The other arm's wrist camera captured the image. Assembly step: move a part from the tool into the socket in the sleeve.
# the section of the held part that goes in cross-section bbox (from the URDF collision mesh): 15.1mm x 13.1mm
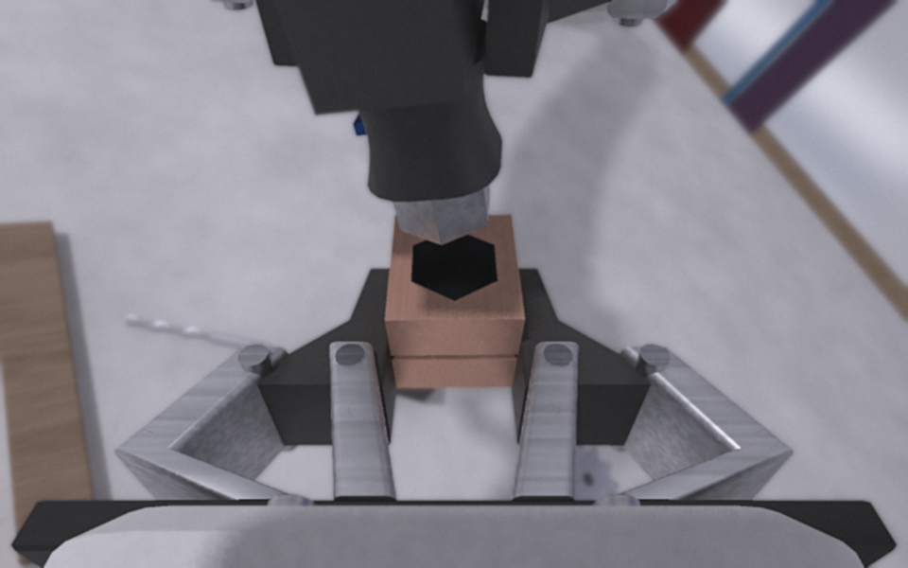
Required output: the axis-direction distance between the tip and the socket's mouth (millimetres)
12.7
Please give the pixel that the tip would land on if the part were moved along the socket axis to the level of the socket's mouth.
(447, 269)
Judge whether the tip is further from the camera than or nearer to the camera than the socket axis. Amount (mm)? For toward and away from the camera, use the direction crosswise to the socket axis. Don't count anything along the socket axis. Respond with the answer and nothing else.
1.6 mm nearer
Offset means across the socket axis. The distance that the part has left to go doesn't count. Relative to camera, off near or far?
Near
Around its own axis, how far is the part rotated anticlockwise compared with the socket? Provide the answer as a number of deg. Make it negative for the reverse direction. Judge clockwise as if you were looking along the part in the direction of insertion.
-5.9
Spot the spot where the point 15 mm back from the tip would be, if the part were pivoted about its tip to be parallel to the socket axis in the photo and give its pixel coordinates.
(445, 127)
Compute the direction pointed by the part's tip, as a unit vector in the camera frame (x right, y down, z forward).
[0.15, 0.72, 0.68]
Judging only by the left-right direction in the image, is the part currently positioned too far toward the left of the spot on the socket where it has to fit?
Yes
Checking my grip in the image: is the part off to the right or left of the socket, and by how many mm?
Left, 1.1 mm
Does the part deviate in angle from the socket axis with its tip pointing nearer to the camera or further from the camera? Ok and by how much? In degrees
6.9 degrees nearer
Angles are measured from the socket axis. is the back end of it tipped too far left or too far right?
left
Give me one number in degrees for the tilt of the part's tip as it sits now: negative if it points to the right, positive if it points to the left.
-8.7°
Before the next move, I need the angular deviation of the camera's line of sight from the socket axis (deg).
42.0
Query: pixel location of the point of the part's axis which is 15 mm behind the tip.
(428, 121)
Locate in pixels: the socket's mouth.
(454, 262)
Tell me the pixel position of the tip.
(447, 214)
